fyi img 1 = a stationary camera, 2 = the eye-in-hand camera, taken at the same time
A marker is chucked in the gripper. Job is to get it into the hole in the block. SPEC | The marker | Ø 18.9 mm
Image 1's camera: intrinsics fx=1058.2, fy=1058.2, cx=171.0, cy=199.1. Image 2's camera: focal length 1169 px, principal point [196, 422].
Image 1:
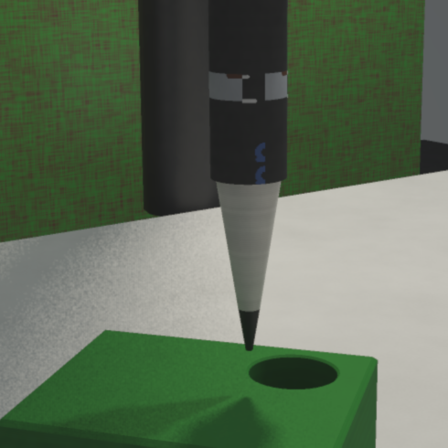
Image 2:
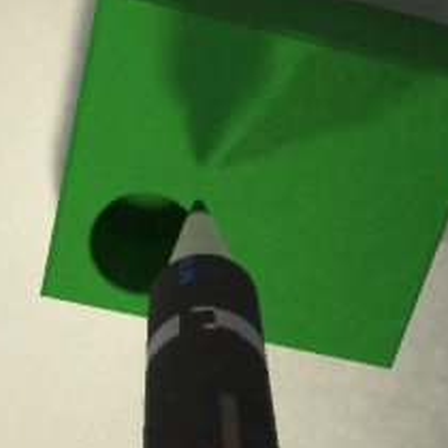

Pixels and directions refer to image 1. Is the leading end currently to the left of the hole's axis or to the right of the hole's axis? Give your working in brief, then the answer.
Leading end at [249, 349], hole at [292, 371]
Gap along the axis ≈ 11.4 mm
Pushed straight in, it lands at [249, 391]
Its miss has a component of 43.5 px left
Scale that way ≈ 3.8 px/mm
Offset = 43.5 / 3.8 = 11.4 mm
Final answer: left

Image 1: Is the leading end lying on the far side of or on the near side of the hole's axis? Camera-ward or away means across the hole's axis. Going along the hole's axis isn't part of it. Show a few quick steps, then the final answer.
Image 1: leading end at [249, 349], hole at [292, 371]
Image 2: leading end at [198, 203], hole at [144, 245]
Let g be the gap along the axis, d the offset away from image 1's camera, and s the offset to the right in image 1
s ≈ -11.4 mm
In image 1 it looks 5.2 mm out along the axis: 0.93 g + 0.37 d + 0.01 s = 5.2
In image 2 it looks -9.0 mm out along the axis: 0.41 g + 0.91 d + 0.06 s = -9.0
Solving: g = 11.4 mm, d = -14.3 mm
Final answer: near side
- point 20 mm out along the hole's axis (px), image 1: [293, 300]
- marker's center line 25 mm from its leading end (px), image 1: [248, 255]
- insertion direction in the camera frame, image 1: [0.02, 0.98, 0.22]
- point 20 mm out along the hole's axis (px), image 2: [142, 285]
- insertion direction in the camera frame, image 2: [-0.02, -0.54, 0.84]
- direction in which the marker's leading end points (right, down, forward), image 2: [-0.02, -0.54, 0.84]
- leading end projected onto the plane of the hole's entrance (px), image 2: [197, 182]

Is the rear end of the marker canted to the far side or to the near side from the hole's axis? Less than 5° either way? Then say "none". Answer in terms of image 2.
none
